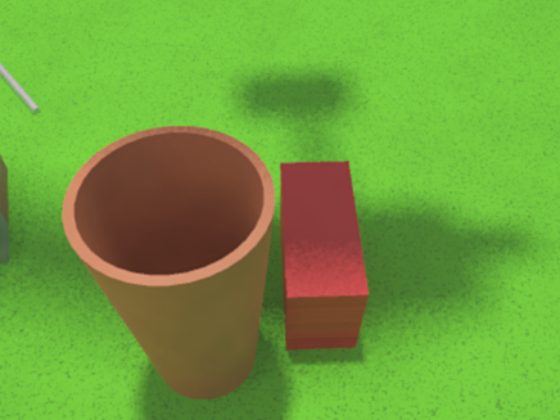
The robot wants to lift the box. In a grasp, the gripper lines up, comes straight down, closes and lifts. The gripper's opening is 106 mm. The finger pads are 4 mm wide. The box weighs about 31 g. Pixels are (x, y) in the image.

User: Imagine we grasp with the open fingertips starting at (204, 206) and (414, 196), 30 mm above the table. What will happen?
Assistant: It's held firmly, and lifts cleanly.
